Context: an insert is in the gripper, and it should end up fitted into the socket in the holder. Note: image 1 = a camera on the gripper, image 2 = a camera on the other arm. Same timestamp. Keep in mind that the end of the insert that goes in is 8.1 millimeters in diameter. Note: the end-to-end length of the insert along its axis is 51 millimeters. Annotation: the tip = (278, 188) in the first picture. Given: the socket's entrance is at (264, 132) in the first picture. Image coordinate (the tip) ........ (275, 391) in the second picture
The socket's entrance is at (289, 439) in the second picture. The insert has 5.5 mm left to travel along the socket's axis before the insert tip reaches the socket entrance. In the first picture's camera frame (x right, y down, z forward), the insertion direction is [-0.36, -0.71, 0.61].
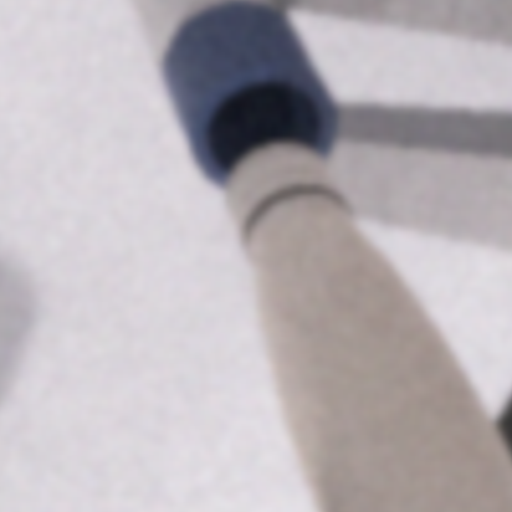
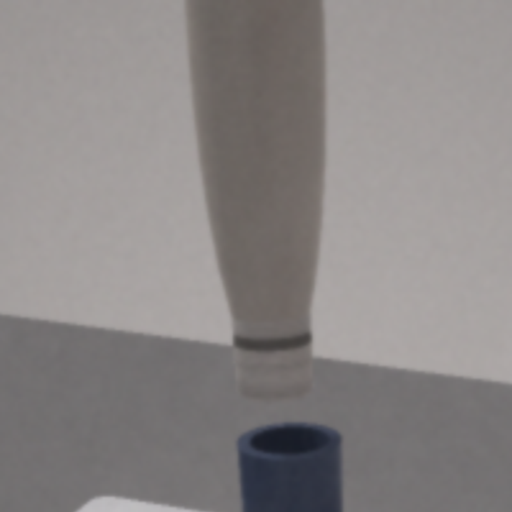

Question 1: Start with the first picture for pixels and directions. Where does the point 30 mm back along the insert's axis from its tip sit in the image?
(406, 469)

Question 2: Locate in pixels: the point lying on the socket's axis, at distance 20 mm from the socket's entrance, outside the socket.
(341, 297)

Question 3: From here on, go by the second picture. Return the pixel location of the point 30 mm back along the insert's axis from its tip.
(257, 67)

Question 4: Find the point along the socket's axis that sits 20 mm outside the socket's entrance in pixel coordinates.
(280, 248)

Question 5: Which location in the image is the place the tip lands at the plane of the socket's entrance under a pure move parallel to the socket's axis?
(277, 440)

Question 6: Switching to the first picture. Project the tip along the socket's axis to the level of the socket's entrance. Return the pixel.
(258, 146)

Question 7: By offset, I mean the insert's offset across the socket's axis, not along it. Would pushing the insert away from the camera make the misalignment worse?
Yes

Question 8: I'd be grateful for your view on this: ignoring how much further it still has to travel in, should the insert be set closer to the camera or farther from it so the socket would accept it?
closer
